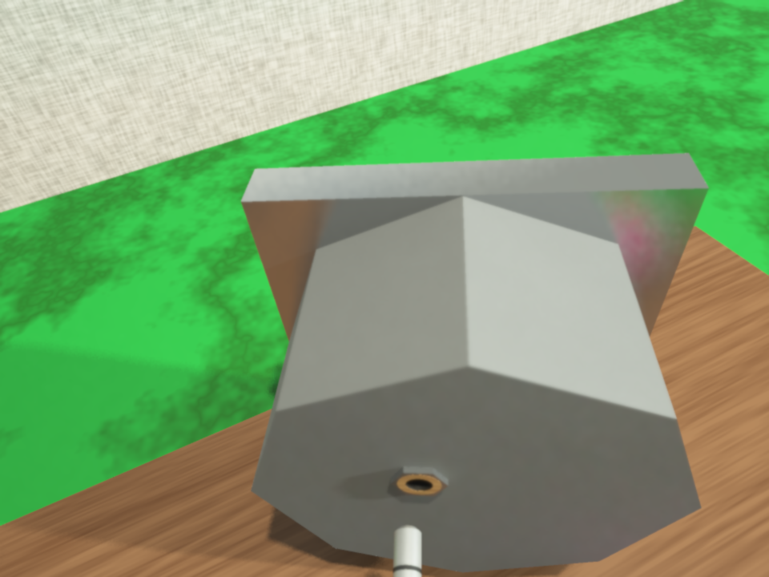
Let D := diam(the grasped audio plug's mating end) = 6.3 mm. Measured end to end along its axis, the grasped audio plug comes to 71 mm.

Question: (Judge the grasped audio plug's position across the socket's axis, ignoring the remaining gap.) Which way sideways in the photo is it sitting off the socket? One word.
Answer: left

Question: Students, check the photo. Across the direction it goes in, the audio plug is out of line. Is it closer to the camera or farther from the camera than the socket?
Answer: Farther

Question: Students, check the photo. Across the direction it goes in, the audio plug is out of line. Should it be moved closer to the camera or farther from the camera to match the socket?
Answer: Closer

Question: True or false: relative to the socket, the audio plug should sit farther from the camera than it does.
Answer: False
